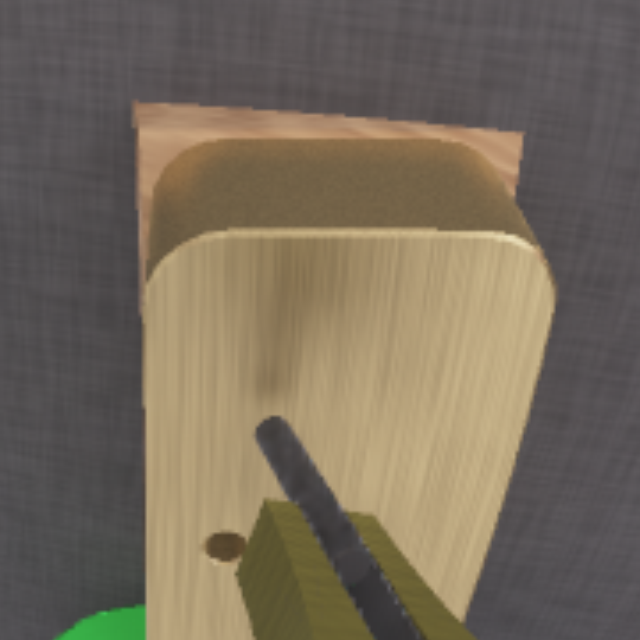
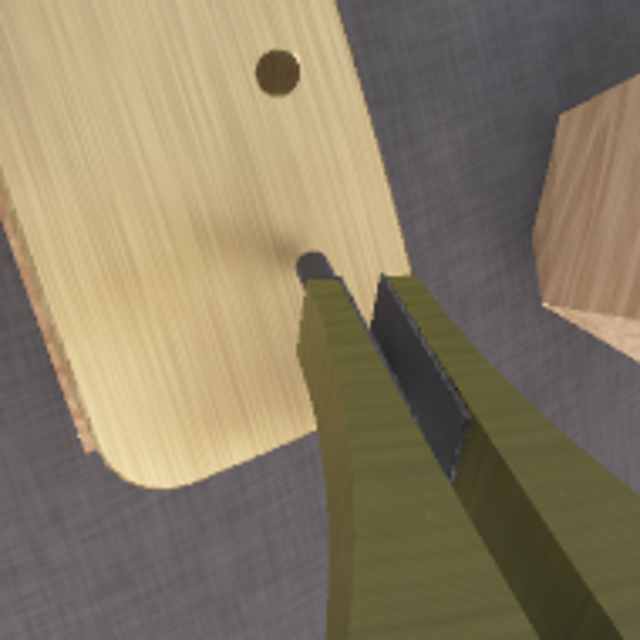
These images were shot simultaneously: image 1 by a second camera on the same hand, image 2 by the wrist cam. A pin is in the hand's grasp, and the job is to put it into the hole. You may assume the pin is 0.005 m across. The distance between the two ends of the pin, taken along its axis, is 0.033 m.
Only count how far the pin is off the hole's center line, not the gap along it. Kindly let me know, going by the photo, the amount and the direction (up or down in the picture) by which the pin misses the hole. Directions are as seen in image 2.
Down, 25.1 mm

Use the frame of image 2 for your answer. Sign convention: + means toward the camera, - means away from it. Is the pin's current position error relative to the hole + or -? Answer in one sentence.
The error is -.

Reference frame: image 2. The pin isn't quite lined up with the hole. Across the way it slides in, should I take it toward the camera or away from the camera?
toward

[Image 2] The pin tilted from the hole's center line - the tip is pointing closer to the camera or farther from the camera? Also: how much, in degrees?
Can't tell exactly from this view: somewhere between 14 degrees closer and 16 degrees farther. A closer look or another angle would help.

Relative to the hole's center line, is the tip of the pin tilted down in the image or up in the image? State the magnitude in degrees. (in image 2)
Hard to tell from this view: somewhere between 30 degrees up and 2 degrees up. I'd look again from closer, or from another side.
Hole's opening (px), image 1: (225, 548)
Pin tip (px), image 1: (272, 431)
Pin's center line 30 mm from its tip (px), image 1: (343, 554)
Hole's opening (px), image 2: (279, 72)
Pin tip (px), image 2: (310, 264)
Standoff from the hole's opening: 0.38 cm
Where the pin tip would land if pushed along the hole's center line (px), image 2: (300, 259)
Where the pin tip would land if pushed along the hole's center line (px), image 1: (270, 413)
